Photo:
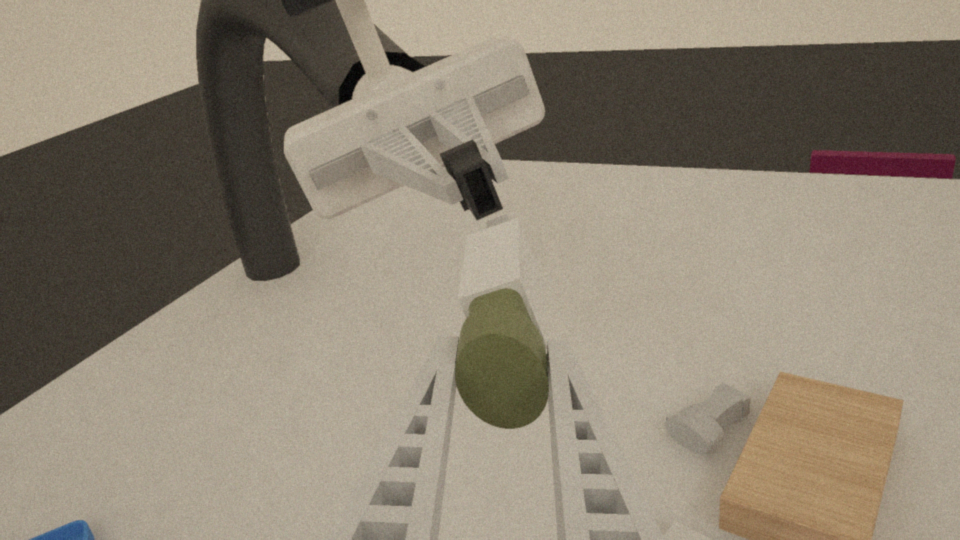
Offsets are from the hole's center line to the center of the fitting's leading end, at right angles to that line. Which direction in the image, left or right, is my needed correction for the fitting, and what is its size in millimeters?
Left, 1.9 mm

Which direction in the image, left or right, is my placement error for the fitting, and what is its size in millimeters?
Right, 1.9 mm

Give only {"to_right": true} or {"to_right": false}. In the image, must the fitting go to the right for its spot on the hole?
{"to_right": false}

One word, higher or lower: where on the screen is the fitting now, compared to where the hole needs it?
lower

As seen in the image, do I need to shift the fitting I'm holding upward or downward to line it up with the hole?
upward

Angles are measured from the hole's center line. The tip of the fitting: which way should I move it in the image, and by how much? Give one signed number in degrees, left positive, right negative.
13°

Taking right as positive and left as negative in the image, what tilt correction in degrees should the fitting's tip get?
-13°

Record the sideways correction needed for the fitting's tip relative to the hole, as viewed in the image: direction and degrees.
Left, 13°

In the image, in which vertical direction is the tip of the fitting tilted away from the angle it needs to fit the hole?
Up

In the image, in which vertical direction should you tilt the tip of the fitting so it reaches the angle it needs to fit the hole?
Down

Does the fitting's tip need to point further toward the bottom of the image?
Yes

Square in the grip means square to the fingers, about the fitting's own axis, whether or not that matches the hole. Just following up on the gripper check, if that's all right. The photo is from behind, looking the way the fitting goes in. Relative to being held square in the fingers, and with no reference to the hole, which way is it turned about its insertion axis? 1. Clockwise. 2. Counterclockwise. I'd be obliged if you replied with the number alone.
2

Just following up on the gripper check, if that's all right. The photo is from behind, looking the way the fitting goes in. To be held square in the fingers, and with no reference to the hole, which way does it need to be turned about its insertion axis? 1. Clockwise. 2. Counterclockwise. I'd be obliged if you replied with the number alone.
1

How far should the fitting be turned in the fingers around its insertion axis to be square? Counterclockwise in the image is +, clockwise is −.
-22°
